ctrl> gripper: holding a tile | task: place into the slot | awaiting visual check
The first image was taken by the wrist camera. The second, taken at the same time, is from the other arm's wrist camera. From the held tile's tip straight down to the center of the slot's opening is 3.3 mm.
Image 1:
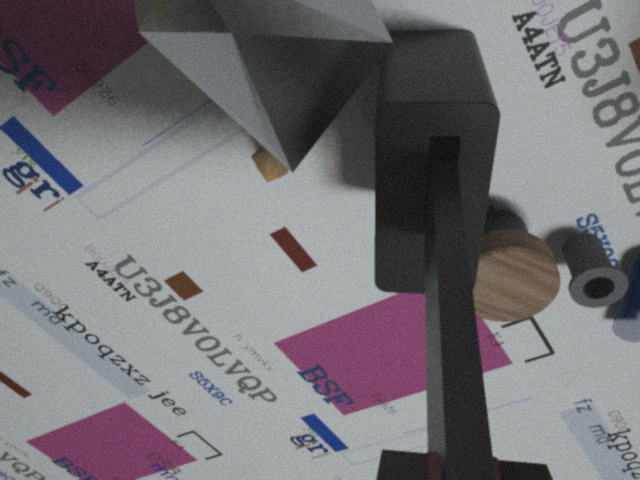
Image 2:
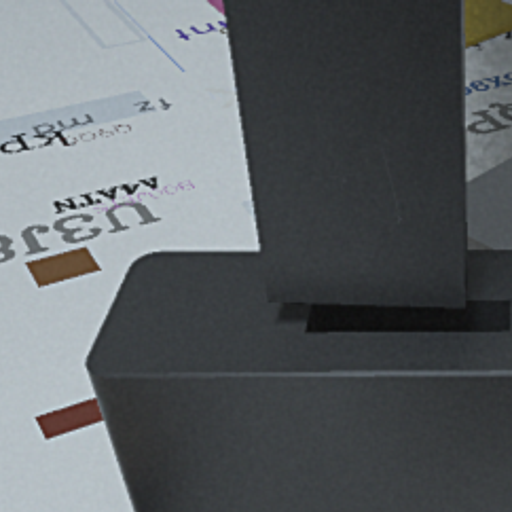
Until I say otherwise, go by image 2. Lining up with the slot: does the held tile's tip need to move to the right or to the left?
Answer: Right

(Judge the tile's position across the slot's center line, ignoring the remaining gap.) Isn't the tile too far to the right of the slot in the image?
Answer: No

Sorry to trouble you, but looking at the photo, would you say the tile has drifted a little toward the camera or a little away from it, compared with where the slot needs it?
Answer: away

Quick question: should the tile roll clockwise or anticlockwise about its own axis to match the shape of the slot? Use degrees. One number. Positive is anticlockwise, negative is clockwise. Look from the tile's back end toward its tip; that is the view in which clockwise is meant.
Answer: 1

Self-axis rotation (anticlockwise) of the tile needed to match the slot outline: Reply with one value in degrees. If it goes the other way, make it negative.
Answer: 1

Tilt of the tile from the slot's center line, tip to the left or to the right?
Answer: Left
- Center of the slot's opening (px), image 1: (441, 182)
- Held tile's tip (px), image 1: (439, 204)
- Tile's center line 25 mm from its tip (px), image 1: (443, 263)
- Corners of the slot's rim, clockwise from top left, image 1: (430, 135), (460, 135), (451, 223), (424, 223)
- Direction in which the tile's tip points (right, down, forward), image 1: [0.14, -0.58, 0.80]
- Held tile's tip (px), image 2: (369, 293)
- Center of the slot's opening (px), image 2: (409, 316)
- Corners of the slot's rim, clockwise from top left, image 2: (312, 301), (510, 299), (510, 331), (304, 332)
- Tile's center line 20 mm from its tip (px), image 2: (357, 143)
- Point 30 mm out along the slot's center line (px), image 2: (390, 88)
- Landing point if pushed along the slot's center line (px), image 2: (371, 315)
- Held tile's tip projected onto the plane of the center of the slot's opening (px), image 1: (439, 198)
